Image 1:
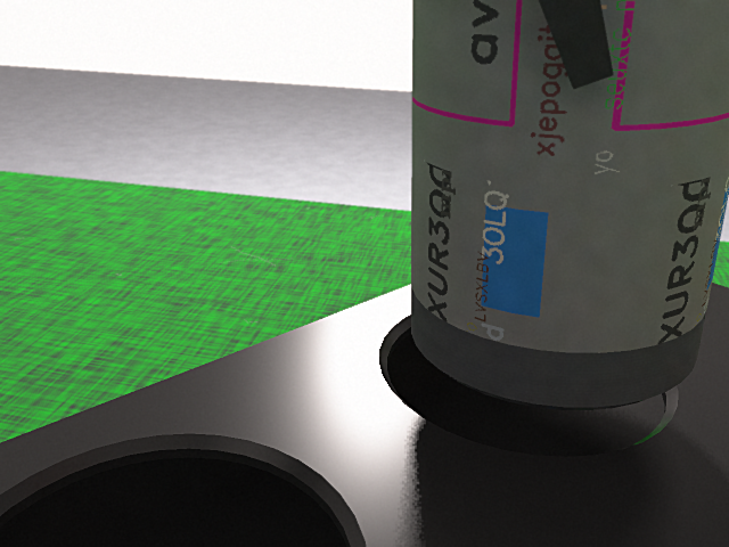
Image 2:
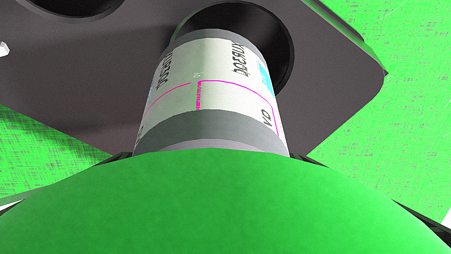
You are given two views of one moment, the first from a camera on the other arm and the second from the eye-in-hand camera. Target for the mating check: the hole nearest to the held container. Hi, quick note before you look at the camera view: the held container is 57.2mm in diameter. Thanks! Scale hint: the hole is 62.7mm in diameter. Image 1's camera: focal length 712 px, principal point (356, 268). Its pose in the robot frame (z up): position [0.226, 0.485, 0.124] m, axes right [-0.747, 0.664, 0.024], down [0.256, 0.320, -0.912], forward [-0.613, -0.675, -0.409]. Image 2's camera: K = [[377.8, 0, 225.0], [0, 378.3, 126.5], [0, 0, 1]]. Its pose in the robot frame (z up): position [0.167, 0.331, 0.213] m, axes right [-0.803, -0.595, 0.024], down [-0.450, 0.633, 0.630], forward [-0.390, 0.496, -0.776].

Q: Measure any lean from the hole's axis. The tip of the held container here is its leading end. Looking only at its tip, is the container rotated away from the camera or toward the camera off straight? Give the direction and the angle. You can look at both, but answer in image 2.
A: Away from the camera, 3°
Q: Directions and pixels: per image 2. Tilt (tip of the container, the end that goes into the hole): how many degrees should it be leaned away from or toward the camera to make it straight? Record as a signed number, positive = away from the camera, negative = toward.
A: -3°
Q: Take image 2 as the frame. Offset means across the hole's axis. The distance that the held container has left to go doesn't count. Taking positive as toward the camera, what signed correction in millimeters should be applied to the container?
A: +3.2 mm
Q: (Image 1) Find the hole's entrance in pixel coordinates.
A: (523, 362)
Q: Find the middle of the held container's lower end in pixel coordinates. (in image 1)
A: (547, 336)
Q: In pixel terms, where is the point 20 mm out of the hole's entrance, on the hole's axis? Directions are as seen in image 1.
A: (533, 284)
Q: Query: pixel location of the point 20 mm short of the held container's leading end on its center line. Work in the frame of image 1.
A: (555, 248)
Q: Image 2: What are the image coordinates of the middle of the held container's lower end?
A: (212, 81)
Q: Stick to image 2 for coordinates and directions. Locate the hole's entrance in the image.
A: (231, 62)
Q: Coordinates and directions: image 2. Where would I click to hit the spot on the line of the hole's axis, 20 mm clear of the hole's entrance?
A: (232, 83)
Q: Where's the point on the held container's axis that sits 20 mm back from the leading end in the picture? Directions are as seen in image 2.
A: (212, 102)
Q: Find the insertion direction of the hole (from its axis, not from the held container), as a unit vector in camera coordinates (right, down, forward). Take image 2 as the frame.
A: [-0.02, -0.63, 0.78]
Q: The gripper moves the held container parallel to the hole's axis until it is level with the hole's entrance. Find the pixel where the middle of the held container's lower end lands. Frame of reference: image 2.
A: (212, 68)
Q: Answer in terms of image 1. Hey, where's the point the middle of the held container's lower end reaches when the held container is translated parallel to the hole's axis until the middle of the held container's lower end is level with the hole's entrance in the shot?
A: (539, 388)
